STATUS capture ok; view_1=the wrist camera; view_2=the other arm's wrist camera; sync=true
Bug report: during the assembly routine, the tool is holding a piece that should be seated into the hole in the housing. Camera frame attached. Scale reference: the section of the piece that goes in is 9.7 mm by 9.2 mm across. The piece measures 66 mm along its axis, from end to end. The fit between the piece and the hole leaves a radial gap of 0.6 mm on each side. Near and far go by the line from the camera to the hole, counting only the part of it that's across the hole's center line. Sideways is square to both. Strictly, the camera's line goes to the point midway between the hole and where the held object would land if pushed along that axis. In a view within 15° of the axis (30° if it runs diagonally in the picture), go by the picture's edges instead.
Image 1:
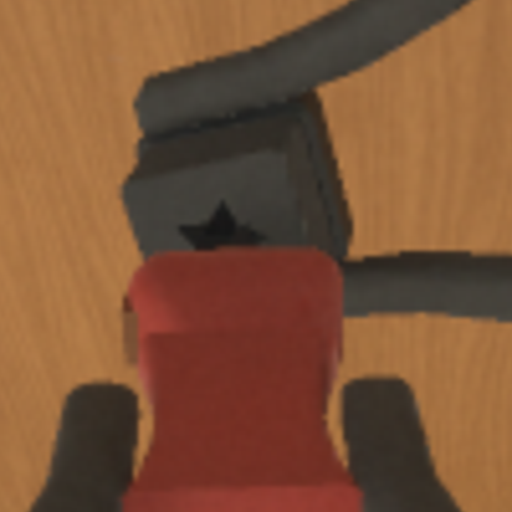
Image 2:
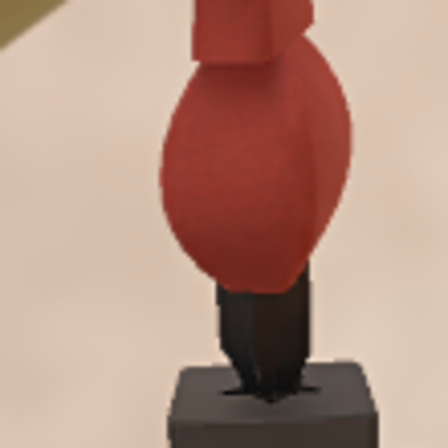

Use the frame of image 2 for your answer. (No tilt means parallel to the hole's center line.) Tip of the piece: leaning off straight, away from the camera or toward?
Away
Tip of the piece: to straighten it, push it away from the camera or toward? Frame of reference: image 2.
Toward
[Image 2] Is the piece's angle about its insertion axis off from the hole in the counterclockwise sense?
No.
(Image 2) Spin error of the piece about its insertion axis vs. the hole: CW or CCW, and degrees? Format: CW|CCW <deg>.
CW 14
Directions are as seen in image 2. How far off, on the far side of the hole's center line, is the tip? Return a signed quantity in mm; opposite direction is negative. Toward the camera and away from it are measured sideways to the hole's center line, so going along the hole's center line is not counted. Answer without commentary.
-1.9
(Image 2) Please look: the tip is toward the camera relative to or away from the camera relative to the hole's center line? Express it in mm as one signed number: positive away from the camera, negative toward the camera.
-1.9
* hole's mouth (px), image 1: (222, 245)
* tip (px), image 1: (235, 244)
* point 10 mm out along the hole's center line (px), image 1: (207, 278)
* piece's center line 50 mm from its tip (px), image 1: (240, 432)
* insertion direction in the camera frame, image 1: [0.16, -0.52, 0.84]
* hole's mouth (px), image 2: (271, 388)
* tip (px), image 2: (270, 387)
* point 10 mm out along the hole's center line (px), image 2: (268, 294)
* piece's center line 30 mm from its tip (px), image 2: (258, 90)
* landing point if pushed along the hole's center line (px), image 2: (270, 393)
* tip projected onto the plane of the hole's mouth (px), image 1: (236, 243)
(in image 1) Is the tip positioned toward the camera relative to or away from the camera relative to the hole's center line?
toward
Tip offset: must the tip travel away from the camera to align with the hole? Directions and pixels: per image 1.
yes
